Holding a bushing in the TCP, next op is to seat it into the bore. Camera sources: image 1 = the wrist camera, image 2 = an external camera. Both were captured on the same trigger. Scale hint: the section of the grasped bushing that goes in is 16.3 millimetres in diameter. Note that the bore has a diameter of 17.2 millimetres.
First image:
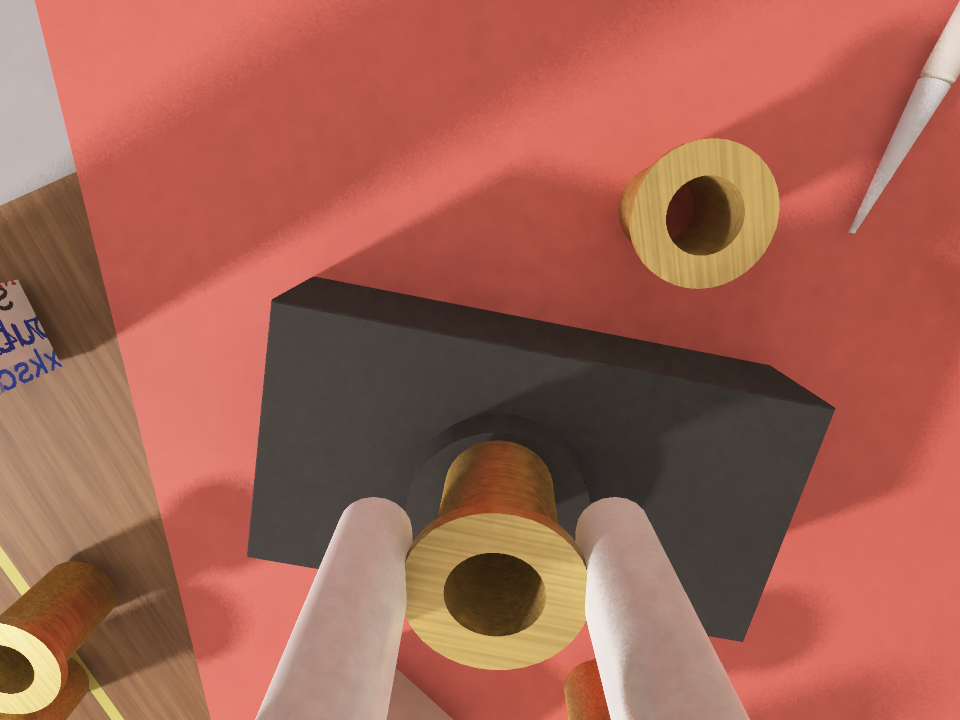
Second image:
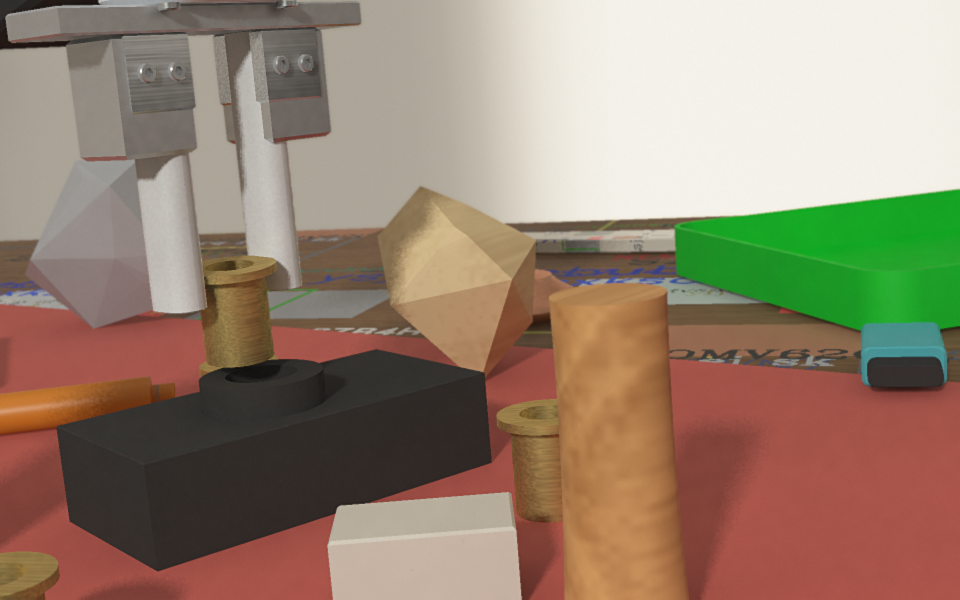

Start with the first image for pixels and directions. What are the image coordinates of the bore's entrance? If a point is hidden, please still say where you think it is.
(498, 517)
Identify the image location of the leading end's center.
(498, 489)
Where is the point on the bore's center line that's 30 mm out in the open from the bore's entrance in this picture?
(503, 664)
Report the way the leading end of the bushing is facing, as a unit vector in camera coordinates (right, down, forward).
[0.05, -0.33, 0.94]
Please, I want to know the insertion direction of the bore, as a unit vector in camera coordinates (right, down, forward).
[0.01, -0.29, 0.96]
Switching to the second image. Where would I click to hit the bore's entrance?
(261, 373)
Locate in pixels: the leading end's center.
(240, 357)
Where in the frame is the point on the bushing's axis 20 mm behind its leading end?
(231, 277)
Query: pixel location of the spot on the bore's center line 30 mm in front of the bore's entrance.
(247, 249)
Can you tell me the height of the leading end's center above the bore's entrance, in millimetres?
3 mm
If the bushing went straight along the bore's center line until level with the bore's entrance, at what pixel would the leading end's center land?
(242, 371)
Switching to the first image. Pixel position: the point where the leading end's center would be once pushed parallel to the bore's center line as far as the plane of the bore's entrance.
(498, 478)
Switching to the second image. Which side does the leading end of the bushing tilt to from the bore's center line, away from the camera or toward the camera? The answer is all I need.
Away
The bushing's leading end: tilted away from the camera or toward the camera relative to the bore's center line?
Away
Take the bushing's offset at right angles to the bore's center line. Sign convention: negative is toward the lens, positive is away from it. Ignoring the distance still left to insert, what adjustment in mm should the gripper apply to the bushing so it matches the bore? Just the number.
-5
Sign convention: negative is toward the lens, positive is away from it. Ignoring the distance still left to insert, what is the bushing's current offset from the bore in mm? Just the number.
5
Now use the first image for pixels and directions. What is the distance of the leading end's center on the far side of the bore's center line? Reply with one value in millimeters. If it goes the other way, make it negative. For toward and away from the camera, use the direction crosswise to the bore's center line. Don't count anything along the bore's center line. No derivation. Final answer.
-7
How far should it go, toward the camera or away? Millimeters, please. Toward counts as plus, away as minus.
-7 mm
